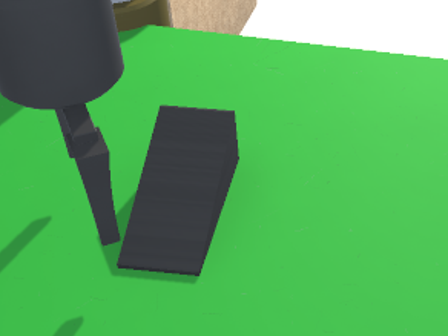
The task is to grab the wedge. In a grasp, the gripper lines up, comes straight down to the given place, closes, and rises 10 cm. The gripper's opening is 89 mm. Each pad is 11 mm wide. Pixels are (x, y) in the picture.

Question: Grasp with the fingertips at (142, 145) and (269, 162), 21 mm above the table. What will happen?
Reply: It's held firmly, and lifts cleanly.
